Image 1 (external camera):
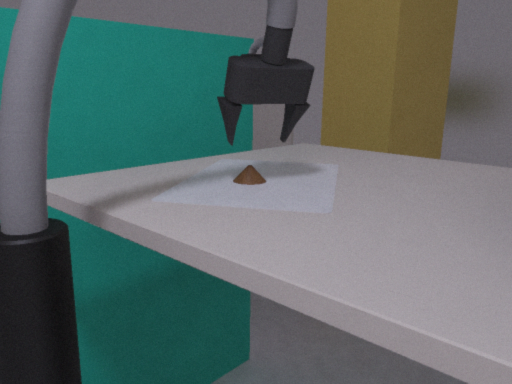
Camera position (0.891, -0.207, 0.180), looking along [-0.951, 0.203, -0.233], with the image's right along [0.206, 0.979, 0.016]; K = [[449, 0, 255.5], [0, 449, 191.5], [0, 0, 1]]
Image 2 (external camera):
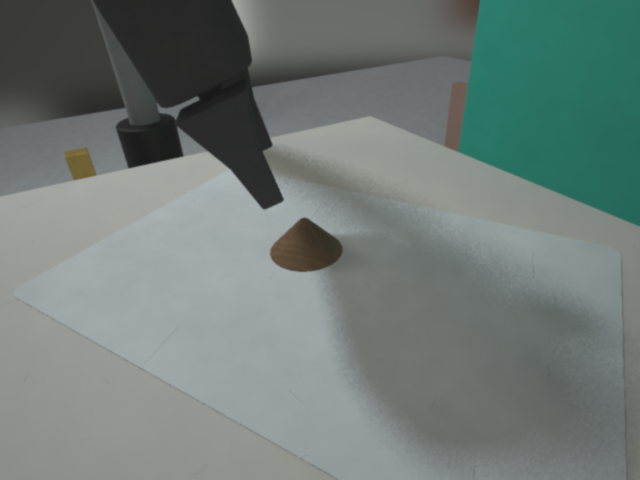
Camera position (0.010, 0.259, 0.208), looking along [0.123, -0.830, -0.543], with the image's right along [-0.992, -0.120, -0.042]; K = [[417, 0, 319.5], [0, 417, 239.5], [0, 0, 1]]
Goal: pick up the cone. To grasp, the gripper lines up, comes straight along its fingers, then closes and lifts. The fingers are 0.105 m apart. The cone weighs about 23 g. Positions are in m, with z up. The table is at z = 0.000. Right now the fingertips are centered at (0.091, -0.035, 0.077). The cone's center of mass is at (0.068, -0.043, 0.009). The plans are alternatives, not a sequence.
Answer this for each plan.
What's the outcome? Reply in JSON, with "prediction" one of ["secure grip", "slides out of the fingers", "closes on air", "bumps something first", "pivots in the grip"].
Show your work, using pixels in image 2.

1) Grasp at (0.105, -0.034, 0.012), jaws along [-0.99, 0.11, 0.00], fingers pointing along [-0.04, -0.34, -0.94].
Open fingertips: (206, 238) and (320, 249)
Their height above the table: 0.012 m
Way in: a finger hits the cone at (322, 243).
Answer: {"prediction": "bumps something first"}

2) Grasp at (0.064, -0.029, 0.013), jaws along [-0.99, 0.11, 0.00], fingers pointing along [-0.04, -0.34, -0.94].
Open fingertips: (248, 240) and (368, 252)
Their height above the table: 0.013 m
Way in: clear.
The fingers overlap it by 0.010 m from their tips.
They meet a corner or a slope.
That's too steep for friction to hold.
Answer: {"prediction": "slides out of the fingers"}
